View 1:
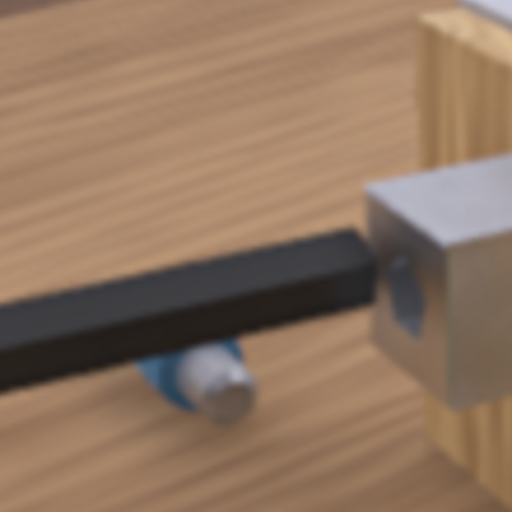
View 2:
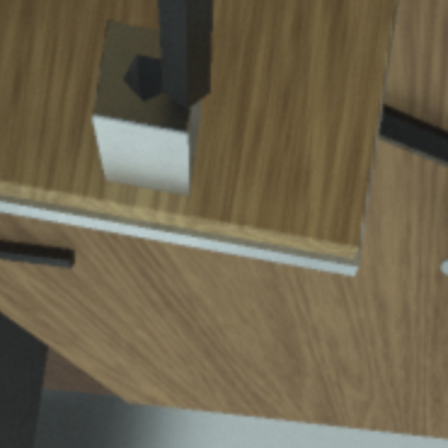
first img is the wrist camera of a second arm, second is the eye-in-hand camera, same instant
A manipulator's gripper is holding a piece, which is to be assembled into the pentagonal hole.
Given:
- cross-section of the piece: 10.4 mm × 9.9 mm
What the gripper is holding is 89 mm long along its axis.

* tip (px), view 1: [365, 266]
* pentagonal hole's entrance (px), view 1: [405, 297]
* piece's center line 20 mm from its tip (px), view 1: [216, 300]
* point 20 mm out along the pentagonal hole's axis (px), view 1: [254, 333]
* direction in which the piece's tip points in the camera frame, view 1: [0.88, -0.23, 0.41]
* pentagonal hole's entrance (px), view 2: [147, 77]
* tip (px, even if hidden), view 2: [186, 86]
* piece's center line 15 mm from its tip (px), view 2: [186, 46]
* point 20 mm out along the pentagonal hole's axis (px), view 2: [142, 20]
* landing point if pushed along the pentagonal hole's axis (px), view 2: [186, 89]
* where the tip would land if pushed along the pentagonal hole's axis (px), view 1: [372, 264]
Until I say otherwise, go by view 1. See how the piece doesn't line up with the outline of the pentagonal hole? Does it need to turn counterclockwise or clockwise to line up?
clockwise
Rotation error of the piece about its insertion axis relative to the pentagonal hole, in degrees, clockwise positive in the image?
-10
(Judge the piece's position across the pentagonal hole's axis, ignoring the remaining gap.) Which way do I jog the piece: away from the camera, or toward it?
toward
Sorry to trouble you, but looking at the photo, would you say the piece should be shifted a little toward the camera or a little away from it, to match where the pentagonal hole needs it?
toward
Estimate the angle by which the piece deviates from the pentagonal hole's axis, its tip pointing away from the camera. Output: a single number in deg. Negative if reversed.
0
